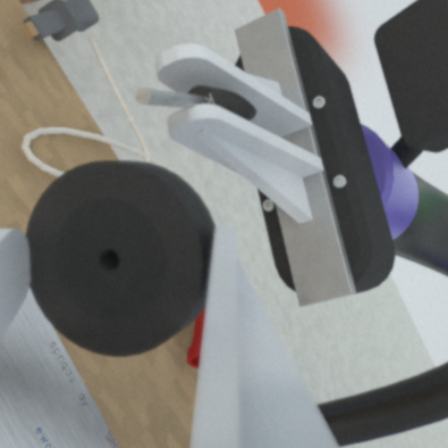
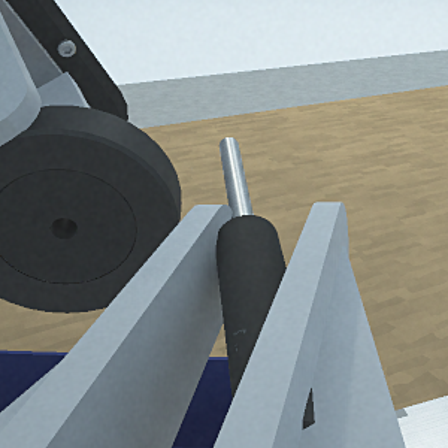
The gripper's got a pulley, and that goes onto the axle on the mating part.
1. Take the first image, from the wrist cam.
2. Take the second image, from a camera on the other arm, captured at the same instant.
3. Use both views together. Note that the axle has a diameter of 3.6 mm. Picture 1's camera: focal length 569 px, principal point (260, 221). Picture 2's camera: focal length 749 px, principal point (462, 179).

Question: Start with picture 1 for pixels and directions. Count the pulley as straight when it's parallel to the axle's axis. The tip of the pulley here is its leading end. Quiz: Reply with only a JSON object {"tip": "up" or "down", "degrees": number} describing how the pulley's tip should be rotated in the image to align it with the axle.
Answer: {"tip": "up", "degrees": 4}
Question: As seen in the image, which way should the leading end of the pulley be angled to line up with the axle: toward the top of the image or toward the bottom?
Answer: top
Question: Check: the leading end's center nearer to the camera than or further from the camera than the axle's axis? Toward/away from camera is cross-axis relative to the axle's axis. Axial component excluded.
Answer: Further
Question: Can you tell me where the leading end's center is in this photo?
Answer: (135, 251)
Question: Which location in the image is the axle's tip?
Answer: (142, 96)
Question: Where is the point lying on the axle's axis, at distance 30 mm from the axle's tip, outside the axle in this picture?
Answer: (63, 86)
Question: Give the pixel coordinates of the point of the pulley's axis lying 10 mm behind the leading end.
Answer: (113, 258)
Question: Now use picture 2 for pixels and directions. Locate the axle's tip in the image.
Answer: (228, 145)
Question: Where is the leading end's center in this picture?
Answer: (64, 228)
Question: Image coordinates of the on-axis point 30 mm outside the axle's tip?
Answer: (218, 92)
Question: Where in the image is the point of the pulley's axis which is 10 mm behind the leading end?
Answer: (72, 203)
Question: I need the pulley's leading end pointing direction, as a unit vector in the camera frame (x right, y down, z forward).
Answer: [0.27, 0.46, -0.84]
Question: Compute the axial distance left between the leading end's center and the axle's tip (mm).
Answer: 1.5 mm
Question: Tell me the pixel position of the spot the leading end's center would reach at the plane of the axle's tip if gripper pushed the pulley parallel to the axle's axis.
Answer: (63, 232)
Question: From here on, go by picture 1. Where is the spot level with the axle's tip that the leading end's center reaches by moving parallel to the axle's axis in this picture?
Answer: (138, 250)
